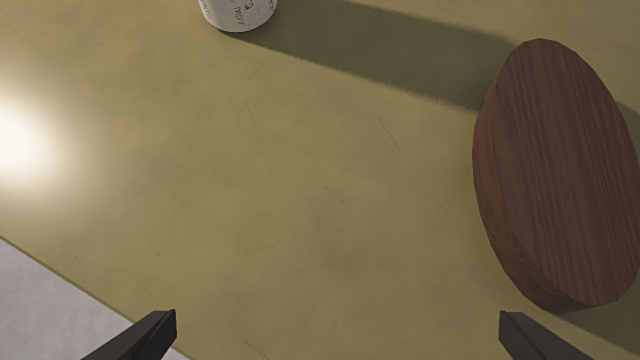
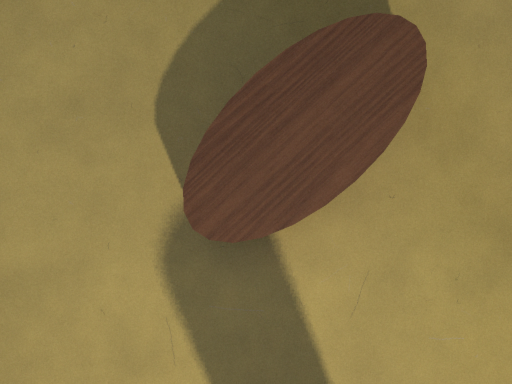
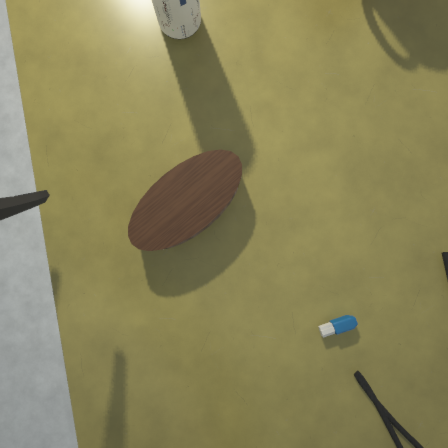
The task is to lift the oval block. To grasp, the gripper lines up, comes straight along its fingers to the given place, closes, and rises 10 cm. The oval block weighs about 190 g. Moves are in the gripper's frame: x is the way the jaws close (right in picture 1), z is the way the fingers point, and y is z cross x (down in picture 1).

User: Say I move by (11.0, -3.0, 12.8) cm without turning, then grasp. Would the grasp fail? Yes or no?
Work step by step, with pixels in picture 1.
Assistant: Open fingertips: (440, 173) and (616, 172)
Their height above the table: 0.9 cm
Way in: clear.
The fingers overlap it by 3.4 cm from their tips.
Width at the pads: 7.1 cm
Once gripped, the pads press on it head-on.
Weight: about 190 g
Center of mass: (549, 170)
The pads can hold that.
Answer: No
